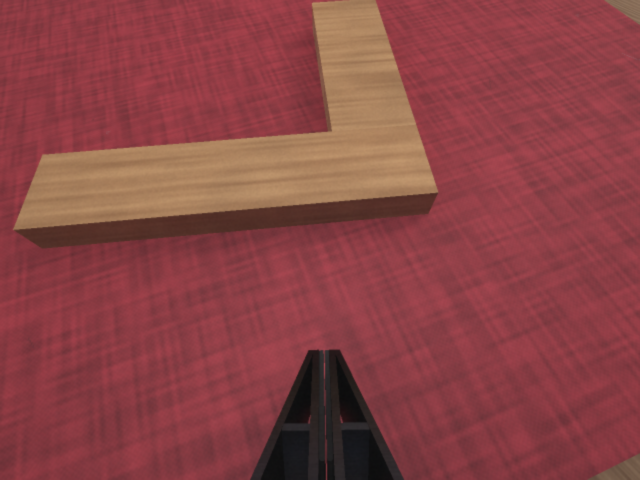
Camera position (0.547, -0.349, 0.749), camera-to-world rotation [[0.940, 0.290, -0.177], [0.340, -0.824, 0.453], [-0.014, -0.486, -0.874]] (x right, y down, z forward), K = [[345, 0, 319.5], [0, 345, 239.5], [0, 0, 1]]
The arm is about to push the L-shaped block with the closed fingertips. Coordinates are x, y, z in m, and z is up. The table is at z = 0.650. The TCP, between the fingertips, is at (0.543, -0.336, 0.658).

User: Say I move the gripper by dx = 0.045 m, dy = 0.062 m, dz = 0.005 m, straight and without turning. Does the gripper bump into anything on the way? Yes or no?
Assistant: No

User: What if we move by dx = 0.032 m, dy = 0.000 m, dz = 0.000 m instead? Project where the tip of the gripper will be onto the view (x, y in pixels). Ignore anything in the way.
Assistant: (455, 422)

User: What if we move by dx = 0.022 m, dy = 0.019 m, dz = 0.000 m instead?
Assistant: (427, 329)
